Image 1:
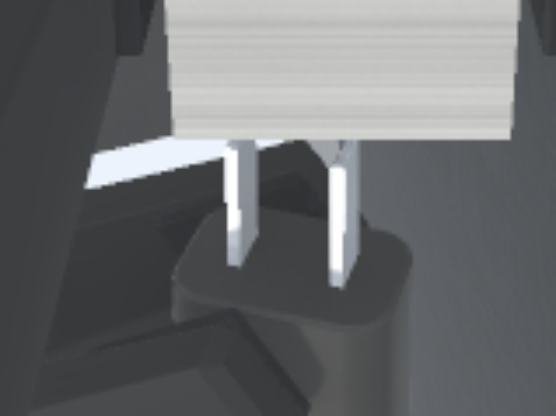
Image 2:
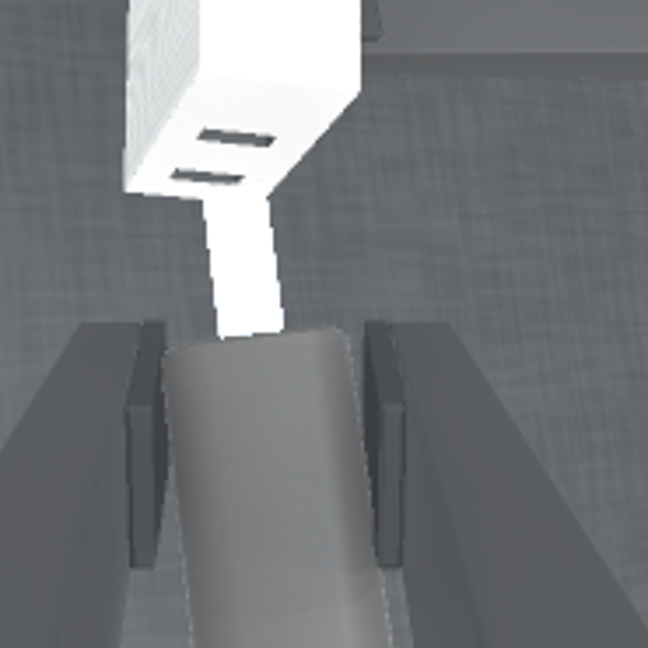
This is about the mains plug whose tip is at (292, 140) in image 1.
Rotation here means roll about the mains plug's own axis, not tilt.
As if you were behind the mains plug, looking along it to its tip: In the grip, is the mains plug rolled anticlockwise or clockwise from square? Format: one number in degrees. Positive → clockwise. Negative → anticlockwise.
0
